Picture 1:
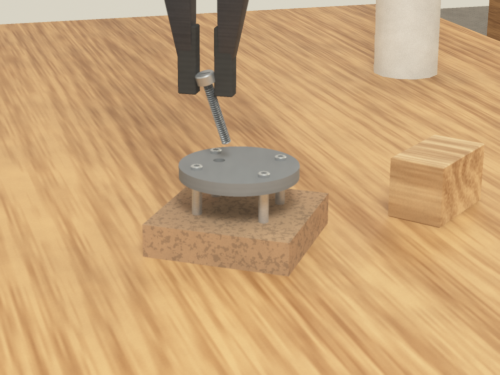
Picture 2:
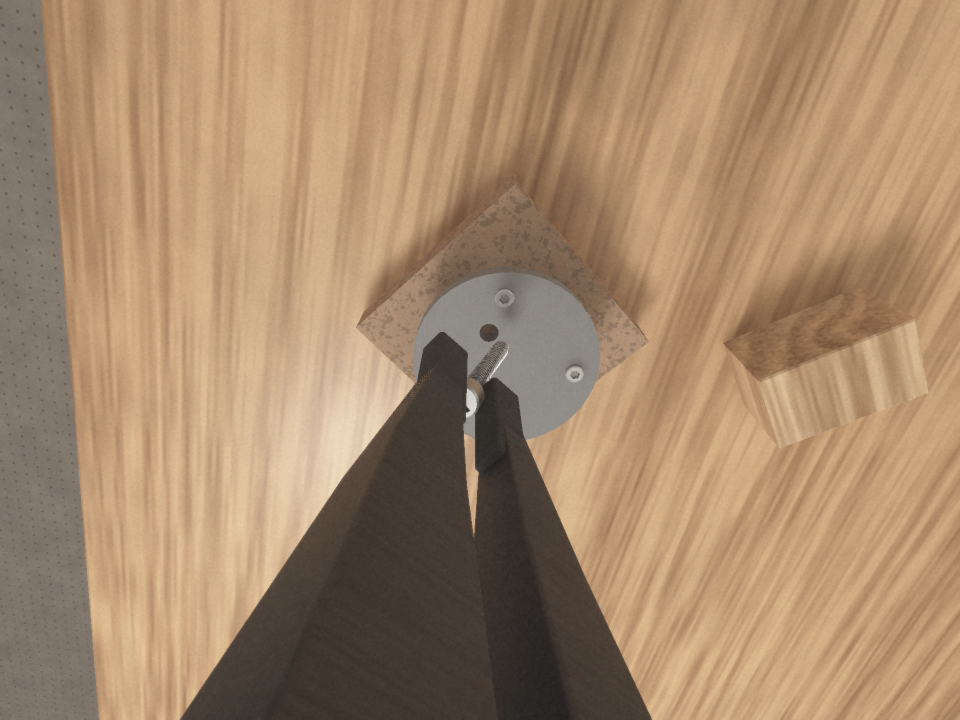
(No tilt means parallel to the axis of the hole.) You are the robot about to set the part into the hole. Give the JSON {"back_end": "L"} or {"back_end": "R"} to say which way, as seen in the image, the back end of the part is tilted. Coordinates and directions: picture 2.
{"back_end": "L"}

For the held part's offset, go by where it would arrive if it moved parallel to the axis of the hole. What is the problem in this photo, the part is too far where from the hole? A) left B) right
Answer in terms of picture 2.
B

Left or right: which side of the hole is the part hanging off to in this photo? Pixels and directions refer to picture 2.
right

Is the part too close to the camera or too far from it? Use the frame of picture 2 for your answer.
Too far

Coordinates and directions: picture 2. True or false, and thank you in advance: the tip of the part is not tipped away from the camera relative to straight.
False

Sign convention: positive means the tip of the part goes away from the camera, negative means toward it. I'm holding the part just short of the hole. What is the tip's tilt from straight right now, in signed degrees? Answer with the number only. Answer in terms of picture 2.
4
